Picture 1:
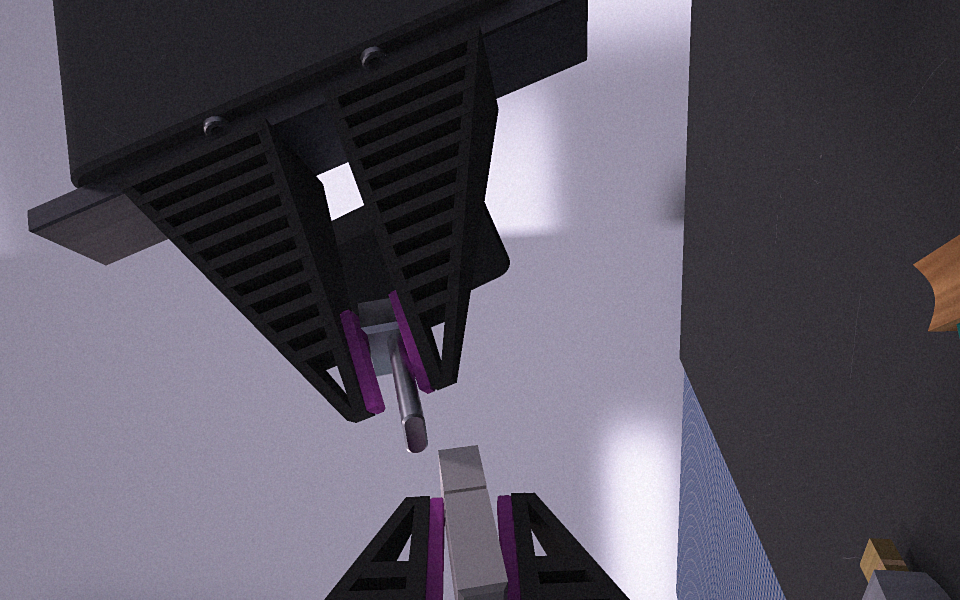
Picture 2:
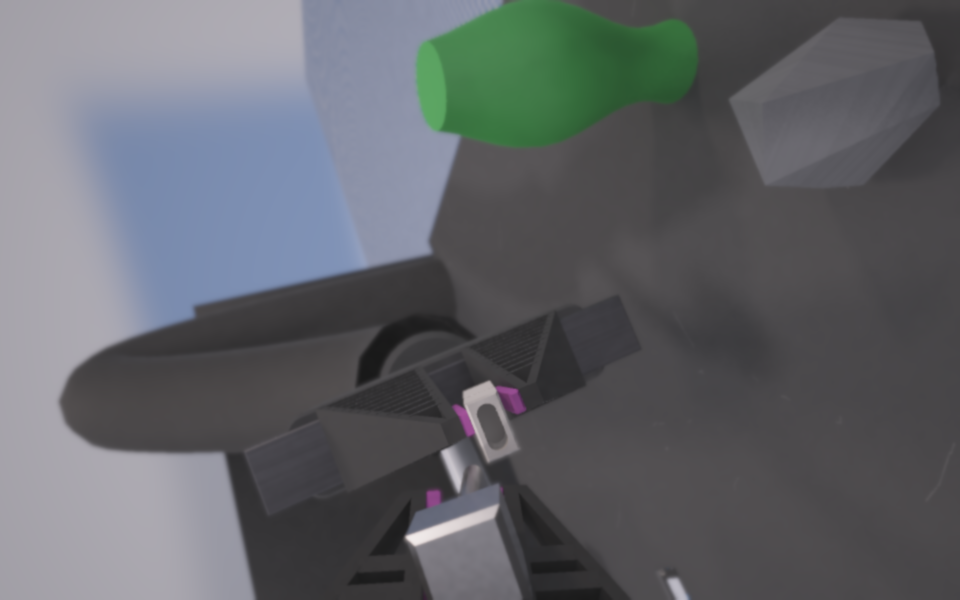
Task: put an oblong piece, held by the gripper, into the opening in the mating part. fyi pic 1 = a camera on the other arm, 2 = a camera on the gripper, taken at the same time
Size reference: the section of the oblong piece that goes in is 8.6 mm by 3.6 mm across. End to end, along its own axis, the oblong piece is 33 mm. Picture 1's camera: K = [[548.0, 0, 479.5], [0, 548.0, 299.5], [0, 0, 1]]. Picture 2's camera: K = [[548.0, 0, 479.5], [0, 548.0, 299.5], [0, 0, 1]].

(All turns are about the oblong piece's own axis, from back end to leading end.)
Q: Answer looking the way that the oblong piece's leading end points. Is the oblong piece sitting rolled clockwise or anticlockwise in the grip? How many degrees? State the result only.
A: anticlockwise, 17°
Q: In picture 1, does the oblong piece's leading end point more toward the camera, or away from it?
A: toward
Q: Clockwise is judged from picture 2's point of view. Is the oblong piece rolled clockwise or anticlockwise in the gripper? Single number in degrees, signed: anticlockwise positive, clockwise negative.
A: 17
